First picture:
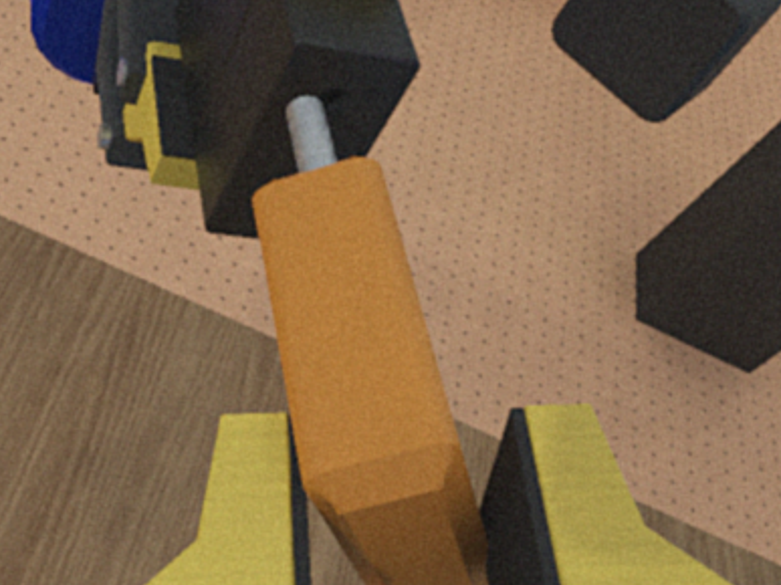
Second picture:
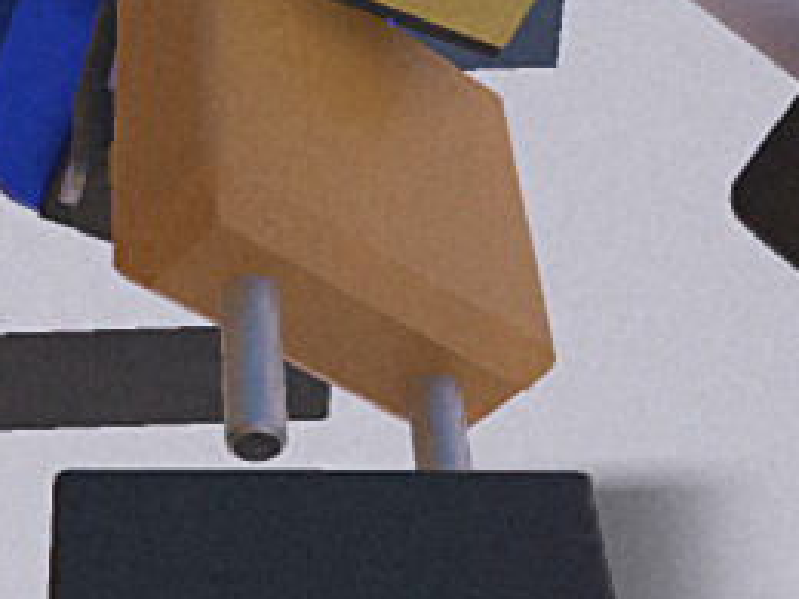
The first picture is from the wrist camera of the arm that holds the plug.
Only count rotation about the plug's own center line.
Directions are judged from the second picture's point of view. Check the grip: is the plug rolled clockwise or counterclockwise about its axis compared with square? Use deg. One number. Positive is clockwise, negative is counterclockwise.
14.4
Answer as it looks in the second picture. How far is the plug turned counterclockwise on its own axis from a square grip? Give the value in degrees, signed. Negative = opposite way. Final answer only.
-14.4
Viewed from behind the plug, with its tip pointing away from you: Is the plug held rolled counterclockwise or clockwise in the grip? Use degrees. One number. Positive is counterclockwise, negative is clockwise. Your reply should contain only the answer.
14.4
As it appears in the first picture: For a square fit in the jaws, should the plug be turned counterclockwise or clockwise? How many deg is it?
14.4° clockwise
